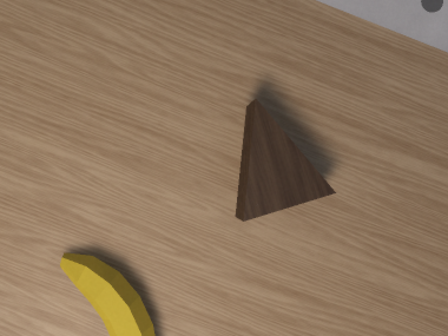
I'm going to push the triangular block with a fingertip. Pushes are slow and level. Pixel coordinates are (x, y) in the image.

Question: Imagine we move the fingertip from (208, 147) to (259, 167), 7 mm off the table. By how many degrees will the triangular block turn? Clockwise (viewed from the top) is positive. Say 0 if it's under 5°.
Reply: 0
